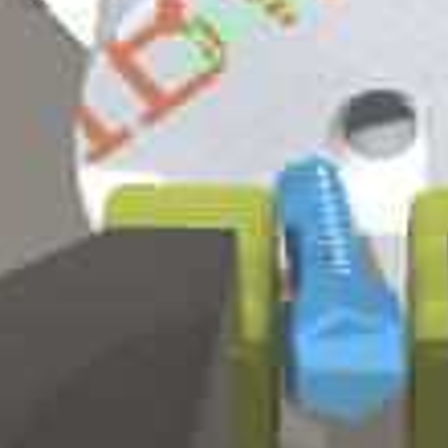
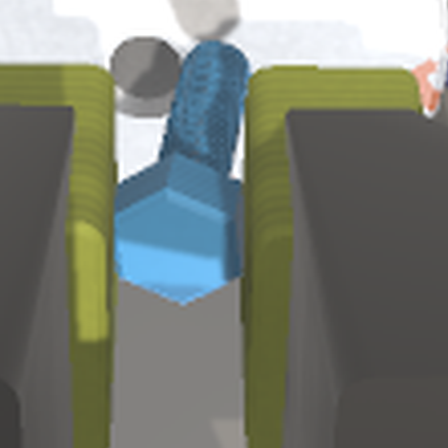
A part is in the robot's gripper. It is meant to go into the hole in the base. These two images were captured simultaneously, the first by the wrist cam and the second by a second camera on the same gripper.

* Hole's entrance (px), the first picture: x=381, y=135
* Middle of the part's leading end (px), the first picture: x=307, y=185
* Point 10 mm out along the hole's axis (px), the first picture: x=390, y=210
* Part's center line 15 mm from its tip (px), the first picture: x=334, y=307
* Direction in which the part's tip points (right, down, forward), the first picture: [-0.15, -0.45, 0.88]
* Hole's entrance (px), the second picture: x=144, y=75
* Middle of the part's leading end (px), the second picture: x=217, y=69
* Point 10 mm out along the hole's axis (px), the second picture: x=134, y=152
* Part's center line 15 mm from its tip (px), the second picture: x=188, y=190
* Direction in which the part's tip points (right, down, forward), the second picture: [0.11, -0.44, 0.89]
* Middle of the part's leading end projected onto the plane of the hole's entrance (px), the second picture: x=218, y=49
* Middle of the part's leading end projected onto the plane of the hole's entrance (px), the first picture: x=306, y=165

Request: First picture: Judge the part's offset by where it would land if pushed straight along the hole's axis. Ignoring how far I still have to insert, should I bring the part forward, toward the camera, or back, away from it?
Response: I should bring it forward.

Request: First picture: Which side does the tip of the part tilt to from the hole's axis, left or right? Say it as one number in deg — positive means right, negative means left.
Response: -5

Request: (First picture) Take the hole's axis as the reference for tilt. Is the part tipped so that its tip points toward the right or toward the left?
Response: Its tip points toward the left.
